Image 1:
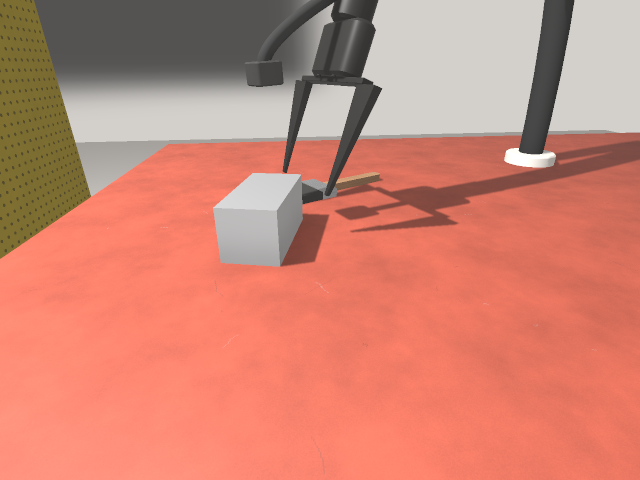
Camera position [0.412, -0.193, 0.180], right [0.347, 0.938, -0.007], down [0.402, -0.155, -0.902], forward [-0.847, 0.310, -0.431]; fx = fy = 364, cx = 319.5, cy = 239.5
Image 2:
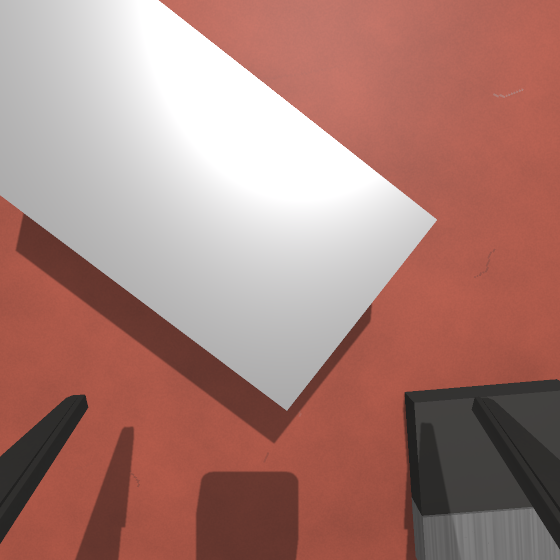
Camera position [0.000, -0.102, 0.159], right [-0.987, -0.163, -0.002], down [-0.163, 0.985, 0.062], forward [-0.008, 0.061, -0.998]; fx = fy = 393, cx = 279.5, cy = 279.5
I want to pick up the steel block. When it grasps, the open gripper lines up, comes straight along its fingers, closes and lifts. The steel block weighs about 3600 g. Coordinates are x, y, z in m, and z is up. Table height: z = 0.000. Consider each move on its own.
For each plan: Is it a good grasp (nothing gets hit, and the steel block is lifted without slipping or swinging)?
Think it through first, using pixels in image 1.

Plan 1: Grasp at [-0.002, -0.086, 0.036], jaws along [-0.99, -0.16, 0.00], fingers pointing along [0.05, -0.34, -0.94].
Open fingertips: [268, 184] and [305, 209]
Their height above the table: 0.036 m
Way in: clear.
The fingers overlap it by 0.026 m from their tips.
They meet a corner or a slope.
That's too steep for friction to hold.
Answer: No

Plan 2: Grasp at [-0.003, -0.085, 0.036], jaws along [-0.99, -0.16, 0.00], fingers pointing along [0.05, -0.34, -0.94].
Open fingertips: [269, 184] and [307, 209]
Their height above the table: 0.036 m
Way in: clear.
The fingers overlap it by 0.026 m from their tips.
They meet a corner or a slope.
That's too steep for friction to hold.
Answer: No
